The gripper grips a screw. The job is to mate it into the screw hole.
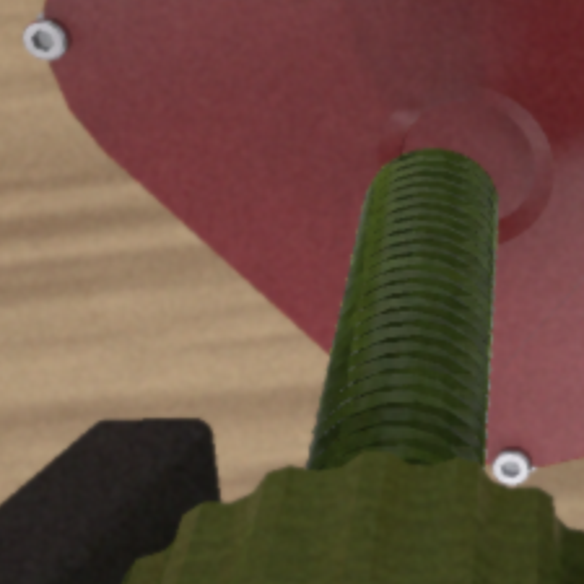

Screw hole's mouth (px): (465, 167)
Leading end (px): (433, 200)
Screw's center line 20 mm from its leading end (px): (416, 324)
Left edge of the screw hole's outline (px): (397, 168)
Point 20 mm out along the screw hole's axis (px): (397, 252)
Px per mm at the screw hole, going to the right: 10.2
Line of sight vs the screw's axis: 30°
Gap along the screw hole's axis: 8.0 mm
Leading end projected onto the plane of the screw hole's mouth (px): (458, 169)
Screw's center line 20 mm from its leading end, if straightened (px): (354, 297)

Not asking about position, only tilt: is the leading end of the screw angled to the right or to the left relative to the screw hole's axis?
Left

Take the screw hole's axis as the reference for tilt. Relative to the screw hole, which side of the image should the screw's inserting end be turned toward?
Right

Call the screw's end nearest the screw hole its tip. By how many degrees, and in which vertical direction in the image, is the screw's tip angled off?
8° up

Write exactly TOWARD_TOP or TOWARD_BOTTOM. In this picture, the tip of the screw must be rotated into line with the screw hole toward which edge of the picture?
TOWARD_BOTTOM
